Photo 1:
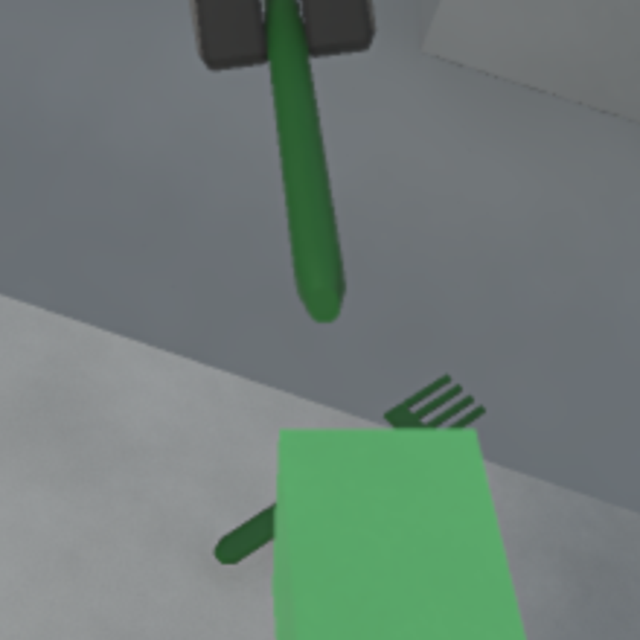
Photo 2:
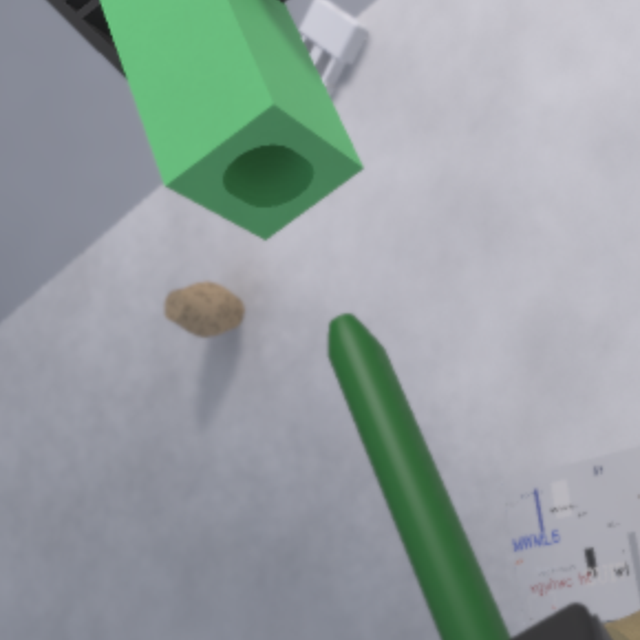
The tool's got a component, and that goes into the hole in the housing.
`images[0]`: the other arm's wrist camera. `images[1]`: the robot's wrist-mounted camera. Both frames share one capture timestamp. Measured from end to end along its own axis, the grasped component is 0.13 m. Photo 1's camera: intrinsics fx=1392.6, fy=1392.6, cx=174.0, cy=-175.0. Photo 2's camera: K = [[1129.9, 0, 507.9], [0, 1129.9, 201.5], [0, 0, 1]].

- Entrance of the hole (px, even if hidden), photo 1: (370, 511)
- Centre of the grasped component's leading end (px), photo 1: (323, 305)
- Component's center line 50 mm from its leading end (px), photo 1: (284, 27)
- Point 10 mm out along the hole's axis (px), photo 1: (356, 420)
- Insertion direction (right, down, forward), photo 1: [0.00, 0.42, -0.91]
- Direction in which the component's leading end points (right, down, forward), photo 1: [0.01, 0.46, -0.89]
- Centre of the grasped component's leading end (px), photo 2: (345, 325)
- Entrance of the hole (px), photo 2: (269, 177)
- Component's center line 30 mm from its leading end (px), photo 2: (445, 563)
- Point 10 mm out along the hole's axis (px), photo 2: (294, 237)
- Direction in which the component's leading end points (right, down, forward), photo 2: [-0.41, -0.72, 0.56]
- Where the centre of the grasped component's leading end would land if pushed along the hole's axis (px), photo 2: (278, 167)
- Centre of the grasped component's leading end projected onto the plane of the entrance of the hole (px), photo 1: (350, 508)
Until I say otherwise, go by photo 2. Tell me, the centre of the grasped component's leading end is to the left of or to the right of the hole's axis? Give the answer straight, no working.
Right
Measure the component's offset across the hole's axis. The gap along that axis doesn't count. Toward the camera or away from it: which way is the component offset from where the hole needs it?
Toward
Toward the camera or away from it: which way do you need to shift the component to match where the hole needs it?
Away
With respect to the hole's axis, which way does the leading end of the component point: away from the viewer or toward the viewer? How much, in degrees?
Away, 2.4°
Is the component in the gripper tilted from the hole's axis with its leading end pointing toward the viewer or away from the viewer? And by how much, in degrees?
Away, 2.4°
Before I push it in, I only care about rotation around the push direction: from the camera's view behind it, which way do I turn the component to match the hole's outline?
Counterclockwise
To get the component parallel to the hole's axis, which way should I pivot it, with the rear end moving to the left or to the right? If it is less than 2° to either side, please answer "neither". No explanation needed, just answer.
neither
